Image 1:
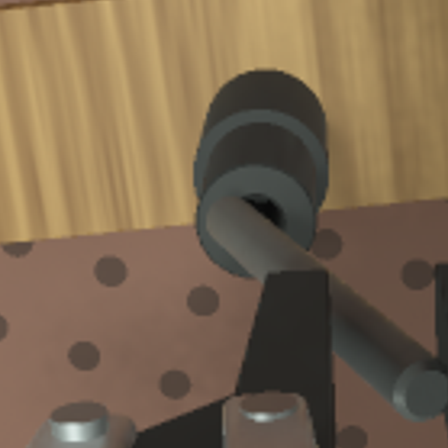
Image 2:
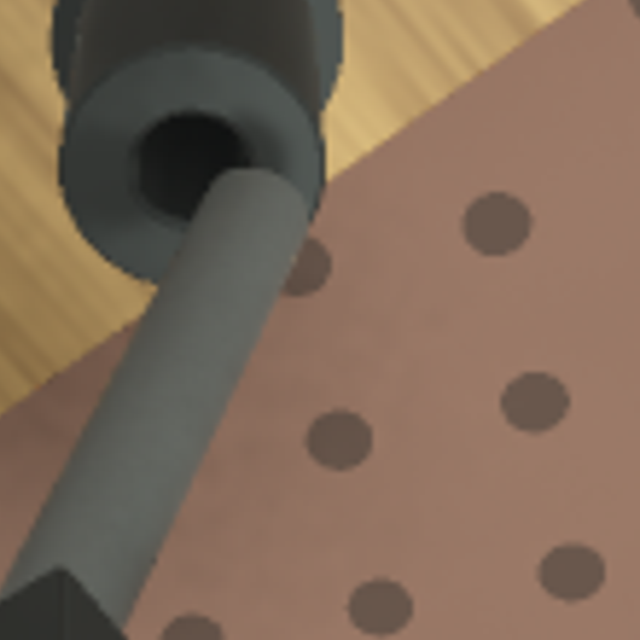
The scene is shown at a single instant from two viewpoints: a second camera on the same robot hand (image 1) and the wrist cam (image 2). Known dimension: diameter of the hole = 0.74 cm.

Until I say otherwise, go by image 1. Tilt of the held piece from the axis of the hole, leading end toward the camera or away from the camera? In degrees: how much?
4° away

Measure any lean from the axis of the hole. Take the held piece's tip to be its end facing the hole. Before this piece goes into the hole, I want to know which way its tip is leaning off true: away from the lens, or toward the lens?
Away from the lens

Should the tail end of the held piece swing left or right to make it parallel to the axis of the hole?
left

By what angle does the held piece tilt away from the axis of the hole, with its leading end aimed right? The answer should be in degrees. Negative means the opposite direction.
-20

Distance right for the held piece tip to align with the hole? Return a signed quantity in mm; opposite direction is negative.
4

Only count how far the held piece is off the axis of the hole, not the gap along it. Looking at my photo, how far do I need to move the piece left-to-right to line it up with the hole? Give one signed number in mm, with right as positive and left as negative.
+4 mm

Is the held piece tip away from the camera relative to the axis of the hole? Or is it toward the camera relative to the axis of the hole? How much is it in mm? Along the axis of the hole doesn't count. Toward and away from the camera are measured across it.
2 mm toward

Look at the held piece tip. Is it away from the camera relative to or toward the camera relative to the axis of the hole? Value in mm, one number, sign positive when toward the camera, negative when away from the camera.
2

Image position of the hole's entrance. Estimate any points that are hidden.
(256, 222)

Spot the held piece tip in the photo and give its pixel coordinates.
(227, 218)

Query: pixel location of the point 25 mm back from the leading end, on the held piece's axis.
(288, 271)

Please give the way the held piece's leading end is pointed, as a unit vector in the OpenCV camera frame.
[-0.35, -0.34, 0.87]

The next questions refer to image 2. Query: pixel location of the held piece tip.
(261, 205)

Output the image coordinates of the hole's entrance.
(191, 170)

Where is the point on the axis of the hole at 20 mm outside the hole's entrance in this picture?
(186, 306)

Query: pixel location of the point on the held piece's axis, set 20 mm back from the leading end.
(163, 403)

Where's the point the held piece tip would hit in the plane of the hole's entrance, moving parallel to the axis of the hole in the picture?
(260, 171)

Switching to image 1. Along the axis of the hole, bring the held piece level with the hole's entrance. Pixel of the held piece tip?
(229, 206)

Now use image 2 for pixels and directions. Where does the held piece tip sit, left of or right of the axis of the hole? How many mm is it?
4 mm right

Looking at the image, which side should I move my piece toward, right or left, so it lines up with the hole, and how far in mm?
Left, 4 mm
